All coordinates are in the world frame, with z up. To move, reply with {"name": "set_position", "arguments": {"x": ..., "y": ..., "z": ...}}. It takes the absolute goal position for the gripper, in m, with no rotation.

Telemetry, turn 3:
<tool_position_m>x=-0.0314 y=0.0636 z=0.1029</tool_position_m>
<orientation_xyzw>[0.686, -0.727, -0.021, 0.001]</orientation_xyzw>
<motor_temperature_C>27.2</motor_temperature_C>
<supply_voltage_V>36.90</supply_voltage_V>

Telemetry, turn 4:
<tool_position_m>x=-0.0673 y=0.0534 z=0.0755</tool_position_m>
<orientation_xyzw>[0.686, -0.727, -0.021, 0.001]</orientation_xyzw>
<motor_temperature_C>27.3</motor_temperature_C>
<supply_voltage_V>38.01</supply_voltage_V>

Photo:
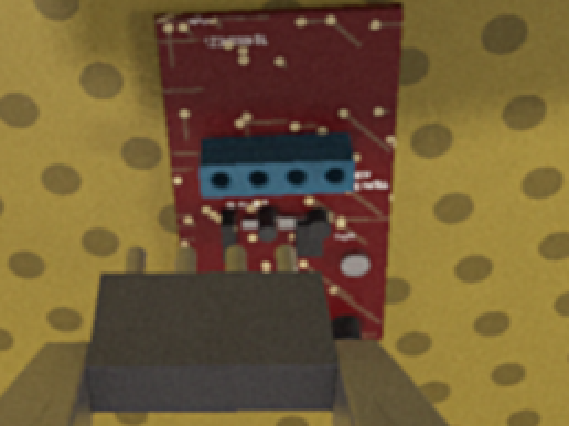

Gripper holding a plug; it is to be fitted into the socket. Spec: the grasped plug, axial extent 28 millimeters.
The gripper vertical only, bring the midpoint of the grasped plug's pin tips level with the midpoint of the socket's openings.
{"name": "set_position", "arguments": {"x": -0.0673, "y": 0.0534, "z": 0.0350}}
